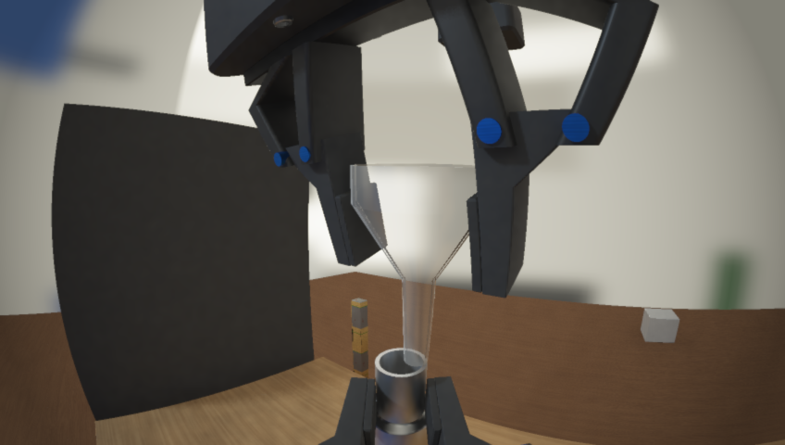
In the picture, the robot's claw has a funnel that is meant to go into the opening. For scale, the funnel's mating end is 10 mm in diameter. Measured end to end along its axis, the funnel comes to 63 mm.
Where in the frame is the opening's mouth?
(401, 361)
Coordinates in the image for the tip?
(415, 359)
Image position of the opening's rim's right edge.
(423, 361)
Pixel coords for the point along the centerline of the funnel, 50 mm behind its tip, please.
(420, 211)
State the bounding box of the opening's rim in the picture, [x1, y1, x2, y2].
[379, 350, 423, 374]
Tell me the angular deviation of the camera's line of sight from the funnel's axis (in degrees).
51°
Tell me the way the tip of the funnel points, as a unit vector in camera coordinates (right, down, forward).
[0.00, 0.98, 0.22]
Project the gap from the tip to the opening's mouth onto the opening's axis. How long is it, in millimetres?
0.9 mm
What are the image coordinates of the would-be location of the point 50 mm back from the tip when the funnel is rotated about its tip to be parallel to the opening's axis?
(419, 209)
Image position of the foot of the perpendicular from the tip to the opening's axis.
(401, 359)
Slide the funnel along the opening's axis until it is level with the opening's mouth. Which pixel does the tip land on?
(415, 361)
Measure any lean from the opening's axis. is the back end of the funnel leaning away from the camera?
no
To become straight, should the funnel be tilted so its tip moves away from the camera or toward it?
It should be tilted so its tip moves toward the camera.
